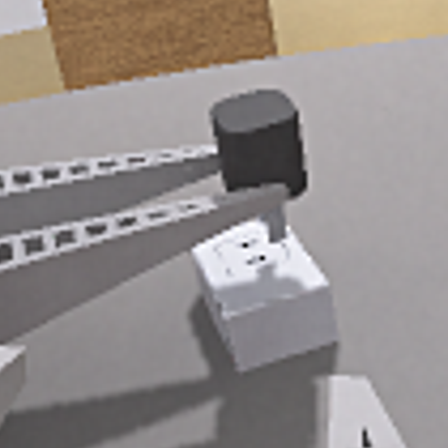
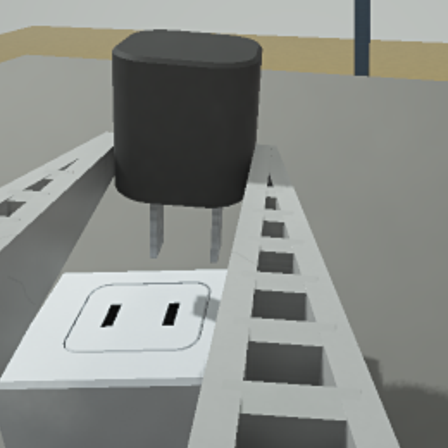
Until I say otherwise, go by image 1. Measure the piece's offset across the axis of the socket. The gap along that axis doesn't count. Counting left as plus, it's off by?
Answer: -8.4 mm

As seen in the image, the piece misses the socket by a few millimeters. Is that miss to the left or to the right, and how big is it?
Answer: To the right, 8.4 mm

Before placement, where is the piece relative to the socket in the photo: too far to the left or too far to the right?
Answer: It's too far to the right.

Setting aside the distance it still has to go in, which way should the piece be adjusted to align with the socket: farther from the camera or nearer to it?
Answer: Farther

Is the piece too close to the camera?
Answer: Yes.

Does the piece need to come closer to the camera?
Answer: No.

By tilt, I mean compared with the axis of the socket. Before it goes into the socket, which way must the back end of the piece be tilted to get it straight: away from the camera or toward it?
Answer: The back end must be tilted 7° away from the camera.

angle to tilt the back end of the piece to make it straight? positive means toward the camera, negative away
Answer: -7°
